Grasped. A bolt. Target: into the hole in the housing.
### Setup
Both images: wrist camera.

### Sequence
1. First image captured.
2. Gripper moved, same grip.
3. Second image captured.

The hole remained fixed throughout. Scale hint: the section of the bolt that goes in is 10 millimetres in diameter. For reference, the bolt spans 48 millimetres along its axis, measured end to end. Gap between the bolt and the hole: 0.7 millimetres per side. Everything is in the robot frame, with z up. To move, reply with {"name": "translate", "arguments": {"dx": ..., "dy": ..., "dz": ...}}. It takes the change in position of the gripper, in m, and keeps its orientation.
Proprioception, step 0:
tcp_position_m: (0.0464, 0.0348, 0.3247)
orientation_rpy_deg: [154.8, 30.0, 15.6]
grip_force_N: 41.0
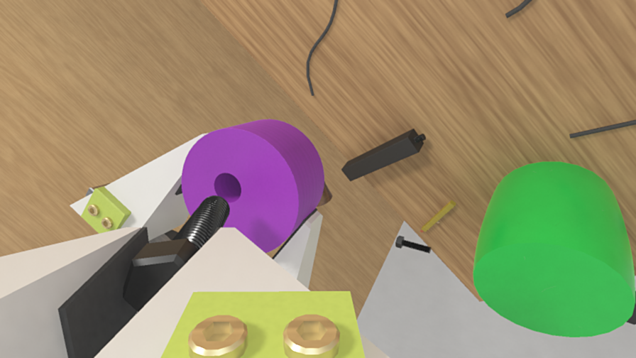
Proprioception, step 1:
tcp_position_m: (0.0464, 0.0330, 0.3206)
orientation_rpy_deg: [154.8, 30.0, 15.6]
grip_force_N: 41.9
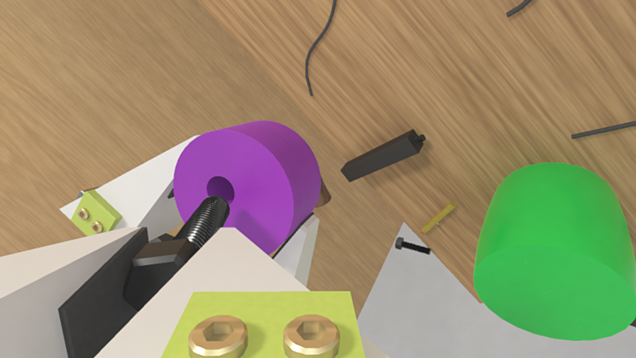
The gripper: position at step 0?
(0.0464, 0.0348, 0.3247)
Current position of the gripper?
(0.0464, 0.0330, 0.3206)
